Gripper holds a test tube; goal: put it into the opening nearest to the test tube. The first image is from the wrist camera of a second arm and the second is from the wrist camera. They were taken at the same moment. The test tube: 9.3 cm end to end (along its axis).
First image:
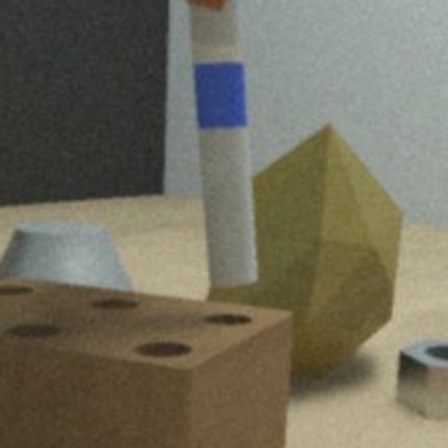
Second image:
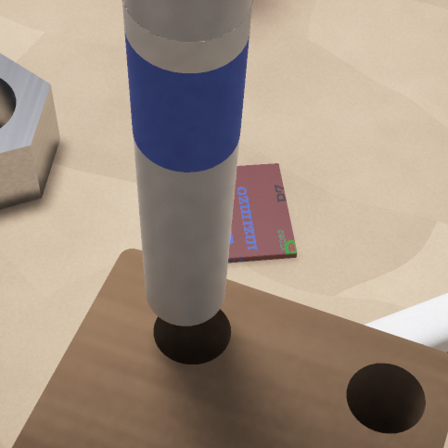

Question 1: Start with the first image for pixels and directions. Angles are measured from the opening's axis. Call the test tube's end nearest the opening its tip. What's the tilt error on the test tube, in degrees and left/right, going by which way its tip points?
6.1° right
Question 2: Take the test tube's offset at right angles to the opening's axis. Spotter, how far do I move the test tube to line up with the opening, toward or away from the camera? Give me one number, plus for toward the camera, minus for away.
+1.2 mm
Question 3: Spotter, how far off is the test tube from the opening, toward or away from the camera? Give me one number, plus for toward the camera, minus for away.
-1.2 mm
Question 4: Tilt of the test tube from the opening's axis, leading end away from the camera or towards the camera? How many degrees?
Away, 0.2°
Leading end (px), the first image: [233, 282]
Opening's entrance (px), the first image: [227, 319]
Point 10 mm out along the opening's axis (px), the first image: [229, 287]
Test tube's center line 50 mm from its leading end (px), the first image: [221, 115]
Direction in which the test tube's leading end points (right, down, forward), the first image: [0.04, 0.99, 0.16]
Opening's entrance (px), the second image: [192, 331]
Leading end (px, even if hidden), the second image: [185, 293]
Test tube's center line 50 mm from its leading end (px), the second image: [186, 109]
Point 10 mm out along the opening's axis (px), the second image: [192, 301]
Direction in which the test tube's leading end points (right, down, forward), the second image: [-0.08, 0.41, 0.91]
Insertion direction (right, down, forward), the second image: [-0.06, 0.51, 0.86]
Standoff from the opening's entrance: 11.2 mm
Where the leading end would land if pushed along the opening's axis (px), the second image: [185, 326]
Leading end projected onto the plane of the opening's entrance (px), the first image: [231, 318]
